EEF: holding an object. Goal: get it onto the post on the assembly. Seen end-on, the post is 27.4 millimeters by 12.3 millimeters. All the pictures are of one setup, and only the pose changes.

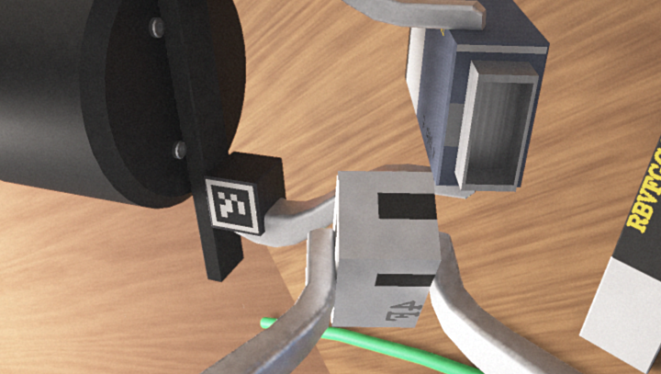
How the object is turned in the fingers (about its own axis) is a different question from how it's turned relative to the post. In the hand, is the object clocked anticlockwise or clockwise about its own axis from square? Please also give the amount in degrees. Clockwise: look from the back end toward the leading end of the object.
0°

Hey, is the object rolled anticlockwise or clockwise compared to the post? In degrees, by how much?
0°

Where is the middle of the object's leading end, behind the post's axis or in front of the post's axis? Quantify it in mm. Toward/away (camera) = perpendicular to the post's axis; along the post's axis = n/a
behind, 4.6 mm

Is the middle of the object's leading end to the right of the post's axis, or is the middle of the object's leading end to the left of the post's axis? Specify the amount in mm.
left, 28.9 mm
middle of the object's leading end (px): x=377, y=214
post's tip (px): x=498, y=135
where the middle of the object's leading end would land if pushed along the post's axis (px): x=374, y=190
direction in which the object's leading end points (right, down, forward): [0.00, -0.85, 0.53]

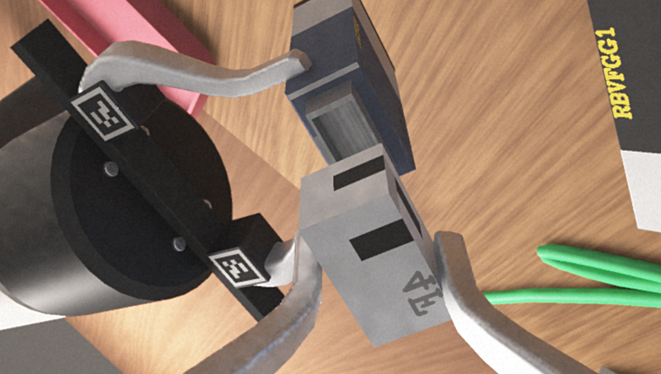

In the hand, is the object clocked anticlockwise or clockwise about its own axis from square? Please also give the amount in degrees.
anticlockwise, 29°

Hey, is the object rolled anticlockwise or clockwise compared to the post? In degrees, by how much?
clockwise, 1°

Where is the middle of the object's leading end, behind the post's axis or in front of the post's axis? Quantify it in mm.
behind, 2.1 mm

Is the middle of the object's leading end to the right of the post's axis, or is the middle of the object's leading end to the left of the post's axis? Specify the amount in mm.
right, 3.3 mm
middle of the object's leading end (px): x=374, y=219
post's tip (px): x=353, y=149
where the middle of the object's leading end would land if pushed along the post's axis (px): x=367, y=155
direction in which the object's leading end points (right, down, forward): [0.00, -0.54, 0.84]

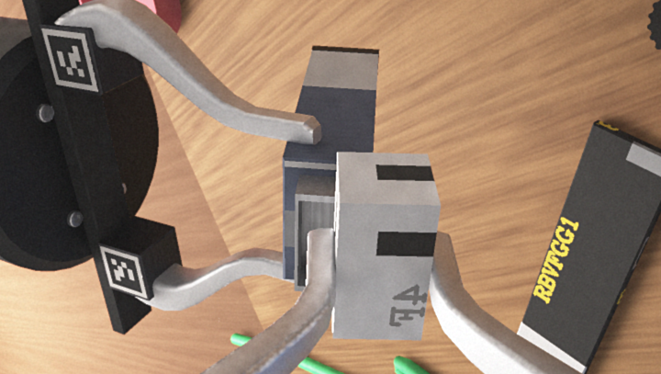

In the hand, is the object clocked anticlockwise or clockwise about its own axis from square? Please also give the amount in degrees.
0°

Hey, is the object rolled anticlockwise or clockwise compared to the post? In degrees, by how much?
0°

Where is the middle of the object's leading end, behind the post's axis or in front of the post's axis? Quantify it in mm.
in front, 10.8 mm

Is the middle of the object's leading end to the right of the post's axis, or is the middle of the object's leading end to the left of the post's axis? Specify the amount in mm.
right, 11.5 mm
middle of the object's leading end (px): x=376, y=219
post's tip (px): x=321, y=246
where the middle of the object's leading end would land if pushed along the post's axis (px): x=377, y=212
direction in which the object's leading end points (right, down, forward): [0.00, -0.54, 0.84]

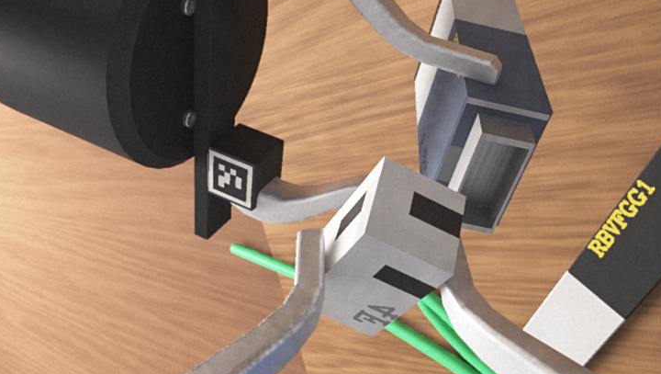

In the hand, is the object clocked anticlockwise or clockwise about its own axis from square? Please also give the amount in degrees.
clockwise, 21°

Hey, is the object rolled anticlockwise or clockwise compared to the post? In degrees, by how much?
clockwise, 14°

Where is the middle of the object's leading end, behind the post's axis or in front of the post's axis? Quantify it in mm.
in front, 7.0 mm

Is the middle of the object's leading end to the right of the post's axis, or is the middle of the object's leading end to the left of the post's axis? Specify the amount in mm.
left, 22.2 mm
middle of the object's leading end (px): x=387, y=215
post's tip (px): x=487, y=186
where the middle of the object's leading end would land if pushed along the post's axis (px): x=387, y=170
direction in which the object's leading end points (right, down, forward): [0.25, -0.76, 0.60]

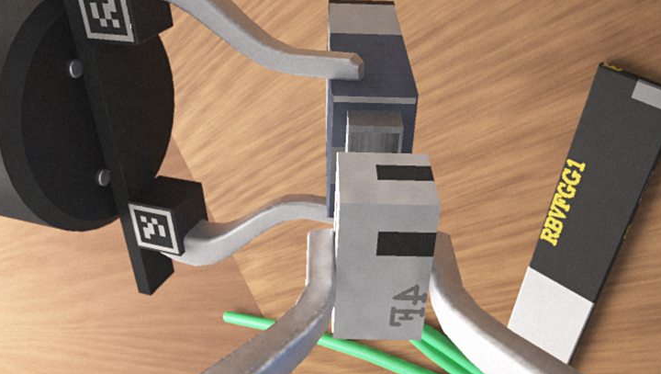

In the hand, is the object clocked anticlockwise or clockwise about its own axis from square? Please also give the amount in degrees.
0°

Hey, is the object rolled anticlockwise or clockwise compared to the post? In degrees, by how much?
0°

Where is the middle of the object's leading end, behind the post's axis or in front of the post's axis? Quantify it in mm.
0.0 mm

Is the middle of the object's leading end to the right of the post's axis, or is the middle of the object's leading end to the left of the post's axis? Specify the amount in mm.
0.0 mm
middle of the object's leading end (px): x=376, y=219
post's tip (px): x=372, y=178
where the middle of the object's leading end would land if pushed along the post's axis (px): x=372, y=178
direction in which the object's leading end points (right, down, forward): [0.00, -0.54, 0.84]

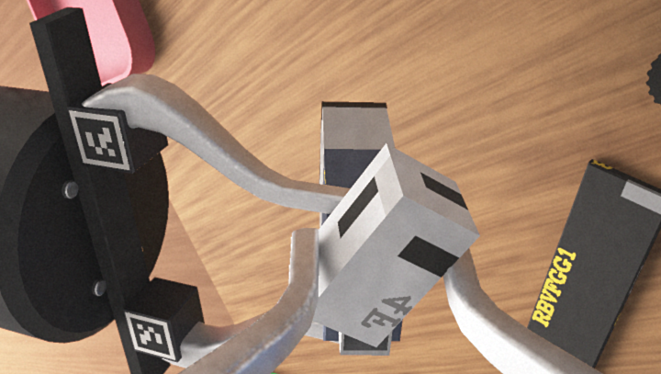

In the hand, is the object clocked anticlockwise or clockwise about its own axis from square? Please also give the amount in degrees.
clockwise, 32°

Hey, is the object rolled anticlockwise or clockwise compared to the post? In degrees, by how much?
clockwise, 32°

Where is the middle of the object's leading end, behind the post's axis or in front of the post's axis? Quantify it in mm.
in front, 28.0 mm

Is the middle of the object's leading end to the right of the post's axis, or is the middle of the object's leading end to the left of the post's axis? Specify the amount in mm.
right, 3.9 mm
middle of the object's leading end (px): x=374, y=219
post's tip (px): x=368, y=314
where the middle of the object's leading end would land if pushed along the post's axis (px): x=373, y=216
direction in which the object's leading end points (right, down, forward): [-0.09, -0.55, 0.83]

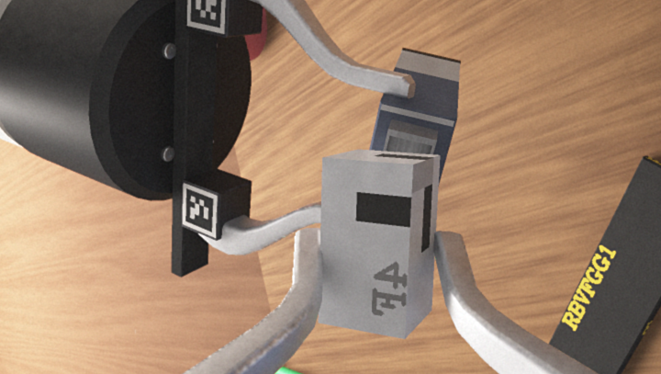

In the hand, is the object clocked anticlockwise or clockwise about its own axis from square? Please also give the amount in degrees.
0°

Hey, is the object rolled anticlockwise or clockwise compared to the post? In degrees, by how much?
anticlockwise, 13°

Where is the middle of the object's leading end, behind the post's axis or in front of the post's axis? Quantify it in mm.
in front, 2.2 mm

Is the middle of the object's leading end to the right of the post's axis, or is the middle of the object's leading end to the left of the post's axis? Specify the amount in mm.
right, 1.3 mm
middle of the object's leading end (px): x=395, y=229
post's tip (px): x=400, y=184
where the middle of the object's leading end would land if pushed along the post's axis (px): x=406, y=177
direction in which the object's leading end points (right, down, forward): [0.42, -0.14, 0.90]

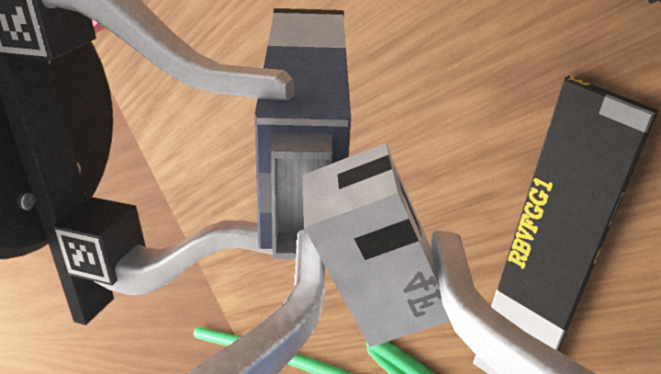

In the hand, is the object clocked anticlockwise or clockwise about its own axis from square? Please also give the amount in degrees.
anticlockwise, 25°

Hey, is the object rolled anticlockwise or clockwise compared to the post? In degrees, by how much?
anticlockwise, 25°

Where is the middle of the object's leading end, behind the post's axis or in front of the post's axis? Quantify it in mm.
behind, 3.0 mm

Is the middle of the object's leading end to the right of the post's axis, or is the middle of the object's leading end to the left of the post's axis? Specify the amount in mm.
right, 15.3 mm
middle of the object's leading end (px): x=372, y=219
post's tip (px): x=300, y=208
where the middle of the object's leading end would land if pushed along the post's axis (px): x=372, y=218
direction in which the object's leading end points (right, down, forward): [-0.04, -0.54, 0.84]
